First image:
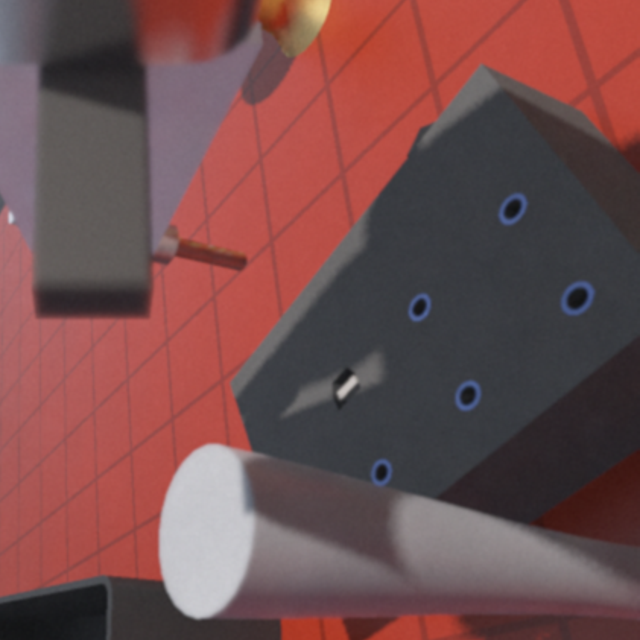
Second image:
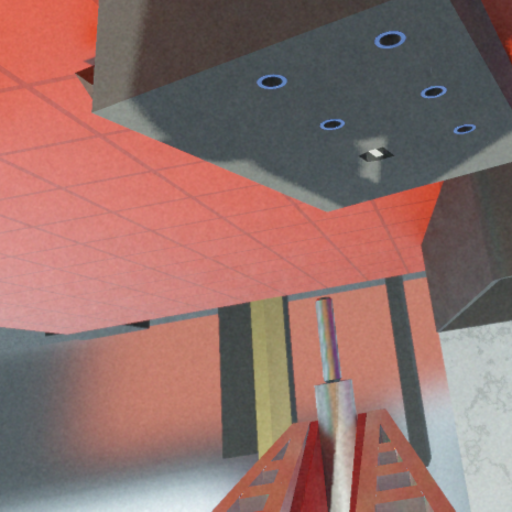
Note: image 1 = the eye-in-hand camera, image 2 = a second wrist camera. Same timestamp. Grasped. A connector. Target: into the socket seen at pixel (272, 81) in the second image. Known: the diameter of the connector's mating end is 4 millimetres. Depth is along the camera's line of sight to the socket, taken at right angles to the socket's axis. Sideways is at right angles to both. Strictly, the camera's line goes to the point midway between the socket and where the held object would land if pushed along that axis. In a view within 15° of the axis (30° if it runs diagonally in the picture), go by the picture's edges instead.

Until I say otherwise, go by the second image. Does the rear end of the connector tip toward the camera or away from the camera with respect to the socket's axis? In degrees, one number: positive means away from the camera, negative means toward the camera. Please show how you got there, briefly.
If it were straight, the connector would be seen about 81° from end-on
It's seen about 85° from end-on
Its rear end leans 85 - 81 = 4° away from the camera, so its tip points toward the camera
Final answer: 4
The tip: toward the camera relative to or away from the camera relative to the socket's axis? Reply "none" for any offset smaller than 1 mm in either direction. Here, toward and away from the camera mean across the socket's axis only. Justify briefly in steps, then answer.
The second image: tip at (323, 297), socket at (272, 81)
The first image: tip at (244, 262), socket at (512, 209)
Let g be the gap along the axis, d the offset away from the second image's camera, and s the offset to the right in the second image
s ≈ 6.5 mm
In the second image it looks 50.5 mm out along the axis: 0.87 g + 0.49 d - 0.01 s = 50.5
In the first image it looks 28.4 mm across the axis (down is positive): 0.64 d + 0.77 s = 28.4
Solving: g = 37.5 mm, d = 36.6 mm
Final answer: away
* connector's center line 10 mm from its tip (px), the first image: (203, 253)
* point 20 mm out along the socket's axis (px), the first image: (438, 180)
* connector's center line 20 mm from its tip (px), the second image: (334, 392)
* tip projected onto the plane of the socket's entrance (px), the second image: (307, 147)
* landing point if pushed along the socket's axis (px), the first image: (376, 300)
